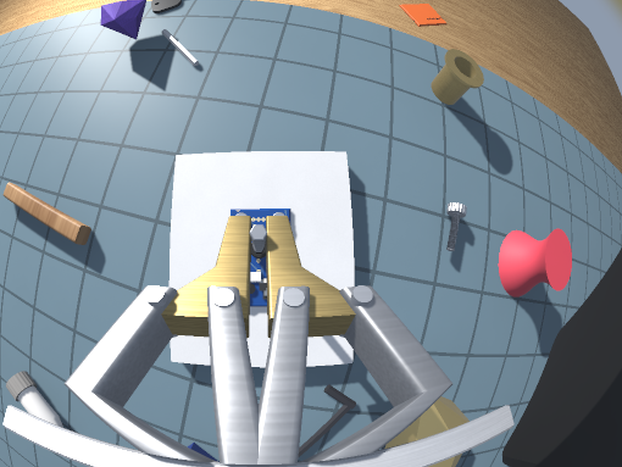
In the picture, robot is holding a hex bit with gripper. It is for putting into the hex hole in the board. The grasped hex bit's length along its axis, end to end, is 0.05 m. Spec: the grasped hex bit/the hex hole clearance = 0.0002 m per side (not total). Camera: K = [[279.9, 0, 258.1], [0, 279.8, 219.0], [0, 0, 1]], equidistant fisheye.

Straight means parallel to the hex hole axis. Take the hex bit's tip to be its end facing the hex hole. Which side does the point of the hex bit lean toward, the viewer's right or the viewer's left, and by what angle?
The viewer's left, 3°
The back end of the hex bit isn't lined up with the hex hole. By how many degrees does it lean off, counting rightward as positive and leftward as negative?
+3°
